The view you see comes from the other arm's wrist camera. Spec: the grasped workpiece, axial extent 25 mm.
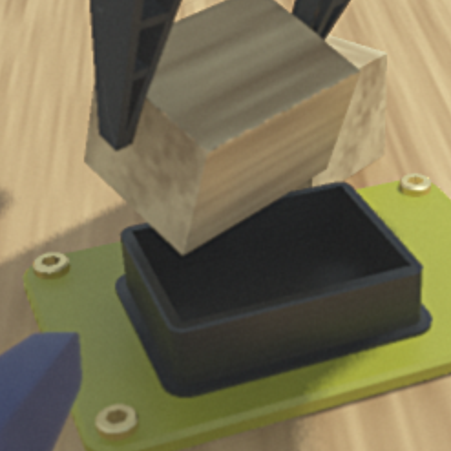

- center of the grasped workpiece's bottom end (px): (209, 166)
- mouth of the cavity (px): (268, 247)
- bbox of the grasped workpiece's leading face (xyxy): [83, 88, 326, 255]
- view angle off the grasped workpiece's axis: 45°
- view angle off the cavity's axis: 57°
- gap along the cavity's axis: 6.8 mm
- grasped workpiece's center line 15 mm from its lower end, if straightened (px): (203, 89)
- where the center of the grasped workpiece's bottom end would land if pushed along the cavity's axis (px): (211, 199)

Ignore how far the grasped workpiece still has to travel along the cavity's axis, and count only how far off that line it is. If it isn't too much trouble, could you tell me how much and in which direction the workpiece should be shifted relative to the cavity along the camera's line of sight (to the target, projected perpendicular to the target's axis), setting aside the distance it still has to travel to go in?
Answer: 17.6 mm toward the camera

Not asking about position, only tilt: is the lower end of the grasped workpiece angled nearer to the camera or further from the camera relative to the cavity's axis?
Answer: further

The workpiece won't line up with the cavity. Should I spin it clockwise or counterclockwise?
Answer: Spin it 26° clockwise.

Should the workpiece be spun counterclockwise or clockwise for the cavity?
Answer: Clockwise

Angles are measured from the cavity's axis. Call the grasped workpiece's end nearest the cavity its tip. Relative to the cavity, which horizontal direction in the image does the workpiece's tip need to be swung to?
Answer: Right

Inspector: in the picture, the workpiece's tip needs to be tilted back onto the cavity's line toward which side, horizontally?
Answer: Right
